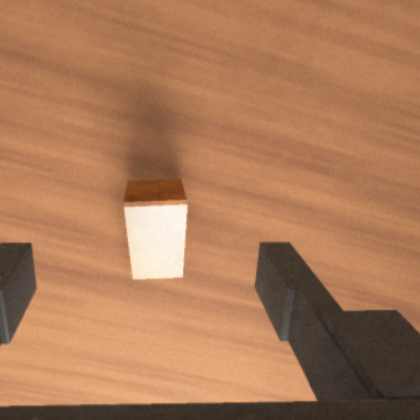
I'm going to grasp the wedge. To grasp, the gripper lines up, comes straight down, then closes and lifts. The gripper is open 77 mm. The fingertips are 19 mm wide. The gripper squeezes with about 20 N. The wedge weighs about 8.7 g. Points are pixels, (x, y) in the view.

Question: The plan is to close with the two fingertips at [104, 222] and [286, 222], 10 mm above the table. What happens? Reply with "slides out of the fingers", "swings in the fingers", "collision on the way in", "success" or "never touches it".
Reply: success
